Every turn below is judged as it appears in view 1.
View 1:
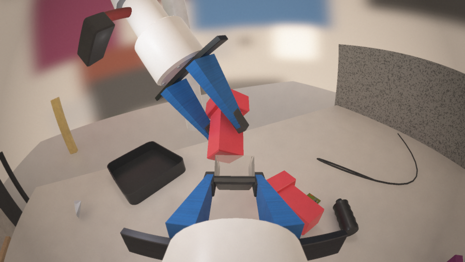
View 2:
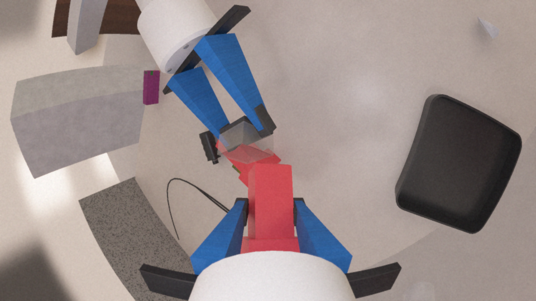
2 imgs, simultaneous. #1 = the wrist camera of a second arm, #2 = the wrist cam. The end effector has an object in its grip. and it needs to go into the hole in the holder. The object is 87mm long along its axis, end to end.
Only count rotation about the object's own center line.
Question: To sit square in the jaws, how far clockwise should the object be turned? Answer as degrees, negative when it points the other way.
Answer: 15.8
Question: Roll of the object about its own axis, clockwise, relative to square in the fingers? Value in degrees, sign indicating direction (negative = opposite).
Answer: -15.8
